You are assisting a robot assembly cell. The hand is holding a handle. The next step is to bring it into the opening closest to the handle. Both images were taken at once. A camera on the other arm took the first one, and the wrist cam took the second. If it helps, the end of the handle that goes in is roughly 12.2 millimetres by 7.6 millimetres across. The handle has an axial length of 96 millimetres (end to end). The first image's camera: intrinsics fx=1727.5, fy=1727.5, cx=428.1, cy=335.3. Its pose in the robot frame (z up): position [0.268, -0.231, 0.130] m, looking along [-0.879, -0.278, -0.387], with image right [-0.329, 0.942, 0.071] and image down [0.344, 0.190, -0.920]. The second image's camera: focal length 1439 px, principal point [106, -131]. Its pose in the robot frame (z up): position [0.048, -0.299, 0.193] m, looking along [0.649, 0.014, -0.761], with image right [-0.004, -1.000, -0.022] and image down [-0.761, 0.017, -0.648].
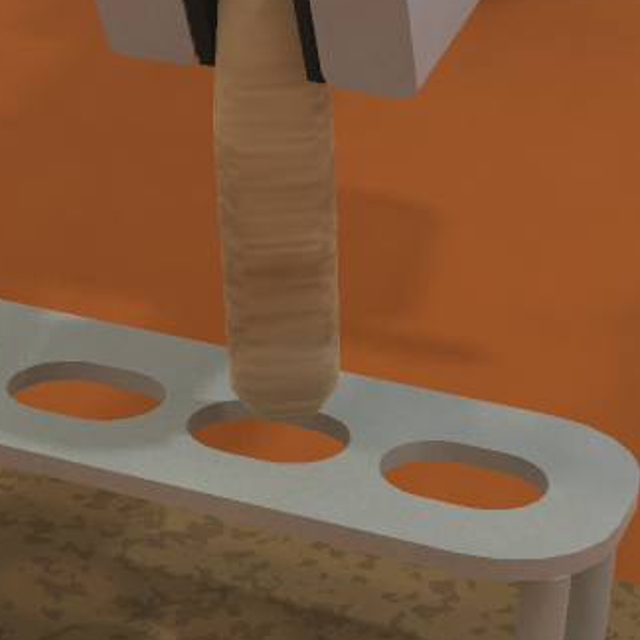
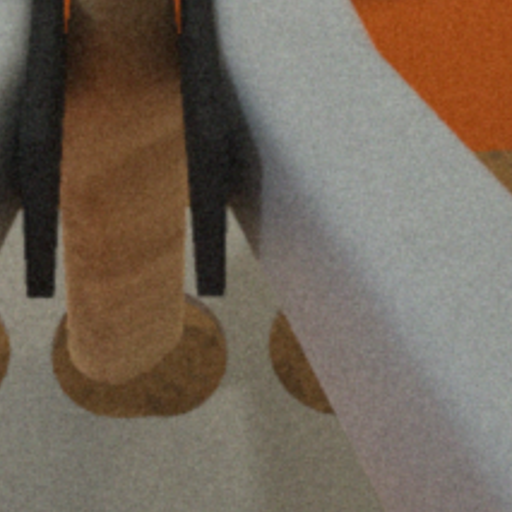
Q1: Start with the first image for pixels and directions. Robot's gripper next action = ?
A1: Tilt the handle's back end 4 degrees right and 9 degrees farther from the camera, pivoting on its bottom. Twist it 30 degrees clockwise, as seen from its back end. Then push it straight in.
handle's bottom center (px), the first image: [286, 409]
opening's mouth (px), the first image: [268, 430]
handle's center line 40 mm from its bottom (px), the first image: [271, 78]
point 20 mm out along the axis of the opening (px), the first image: [275, 262]
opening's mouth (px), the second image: [139, 350]
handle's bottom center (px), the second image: [126, 358]
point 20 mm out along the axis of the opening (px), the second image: [138, 268]
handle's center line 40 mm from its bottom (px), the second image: [123, 100]
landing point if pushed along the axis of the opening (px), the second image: [126, 366]
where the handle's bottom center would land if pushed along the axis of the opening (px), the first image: [285, 427]
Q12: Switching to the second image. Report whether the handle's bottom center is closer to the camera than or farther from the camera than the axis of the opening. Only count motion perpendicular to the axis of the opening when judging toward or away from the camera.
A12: closer
